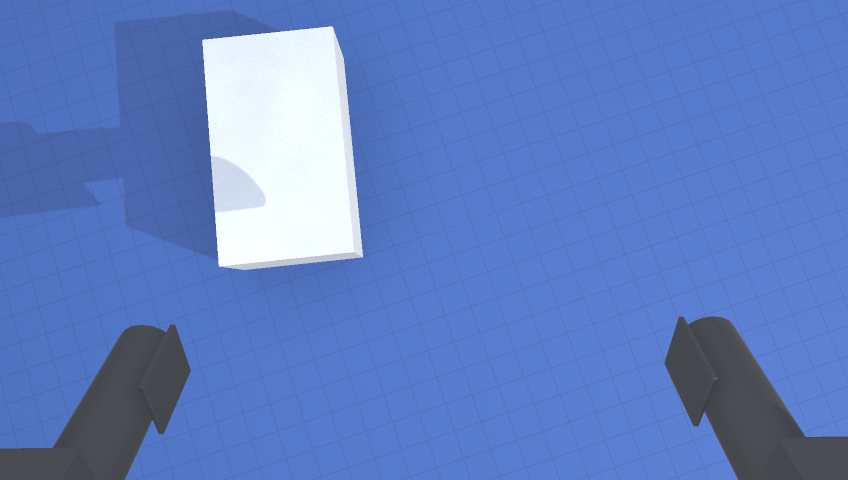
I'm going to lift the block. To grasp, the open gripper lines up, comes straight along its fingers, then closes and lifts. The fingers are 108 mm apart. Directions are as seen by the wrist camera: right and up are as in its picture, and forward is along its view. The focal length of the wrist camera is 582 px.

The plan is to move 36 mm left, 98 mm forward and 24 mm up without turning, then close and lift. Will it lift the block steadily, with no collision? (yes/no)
yes

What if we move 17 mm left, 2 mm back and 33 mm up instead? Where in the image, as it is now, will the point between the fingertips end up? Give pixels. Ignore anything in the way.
(349, 195)

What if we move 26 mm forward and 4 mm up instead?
(426, 310)

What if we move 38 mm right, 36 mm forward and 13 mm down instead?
(559, 366)

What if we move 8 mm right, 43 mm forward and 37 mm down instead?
(451, 441)
